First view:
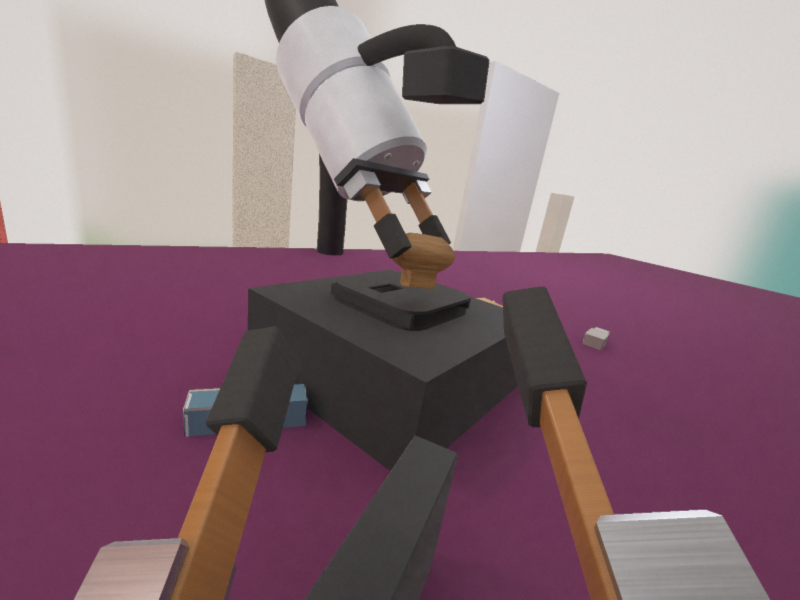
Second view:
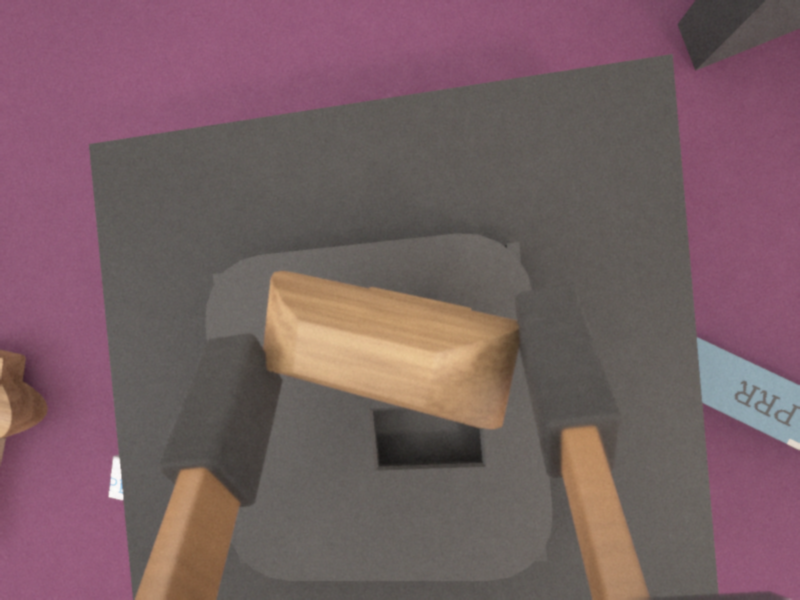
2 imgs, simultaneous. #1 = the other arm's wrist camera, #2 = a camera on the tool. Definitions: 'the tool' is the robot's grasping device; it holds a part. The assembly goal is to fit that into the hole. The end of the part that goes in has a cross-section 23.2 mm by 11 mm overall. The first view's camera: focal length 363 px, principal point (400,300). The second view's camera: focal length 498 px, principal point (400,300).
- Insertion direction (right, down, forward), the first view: [-0.14, 0.94, 0.30]
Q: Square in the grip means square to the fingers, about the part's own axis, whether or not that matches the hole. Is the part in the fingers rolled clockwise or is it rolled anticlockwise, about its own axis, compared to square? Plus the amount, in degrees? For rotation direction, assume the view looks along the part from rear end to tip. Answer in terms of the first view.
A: 20° clockwise
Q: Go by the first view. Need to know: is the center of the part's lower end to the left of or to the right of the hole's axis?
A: Right
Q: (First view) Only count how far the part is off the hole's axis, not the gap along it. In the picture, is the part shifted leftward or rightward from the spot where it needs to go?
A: It's shifted rightward.
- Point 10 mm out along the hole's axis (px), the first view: (387,275)
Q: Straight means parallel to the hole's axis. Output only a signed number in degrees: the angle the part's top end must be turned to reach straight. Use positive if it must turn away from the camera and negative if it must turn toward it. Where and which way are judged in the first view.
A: -10
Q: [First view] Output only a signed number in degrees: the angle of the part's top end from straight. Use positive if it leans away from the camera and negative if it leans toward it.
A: 10
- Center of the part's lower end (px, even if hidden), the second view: (417,319)
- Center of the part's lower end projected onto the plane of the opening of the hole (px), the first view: (415,299)
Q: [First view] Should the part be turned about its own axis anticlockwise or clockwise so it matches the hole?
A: Anticlockwise
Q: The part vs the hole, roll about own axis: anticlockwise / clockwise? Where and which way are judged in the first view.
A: Clockwise
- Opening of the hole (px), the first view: (386,287)
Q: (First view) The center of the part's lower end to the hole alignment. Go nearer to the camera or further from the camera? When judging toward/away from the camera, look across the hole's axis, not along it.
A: Further
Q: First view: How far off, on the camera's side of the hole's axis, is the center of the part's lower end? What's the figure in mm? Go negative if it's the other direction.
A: +19
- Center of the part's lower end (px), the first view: (417,287)
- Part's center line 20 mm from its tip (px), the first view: (421,259)
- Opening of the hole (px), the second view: (426,437)
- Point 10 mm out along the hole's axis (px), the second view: (422,450)
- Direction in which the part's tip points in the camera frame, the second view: [0.28, -0.15, 0.95]
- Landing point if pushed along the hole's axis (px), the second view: (422,317)
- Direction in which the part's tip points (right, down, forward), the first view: [-0.14, 0.98, 0.13]
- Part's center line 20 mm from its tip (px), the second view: (391,339)
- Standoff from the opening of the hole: 9 mm
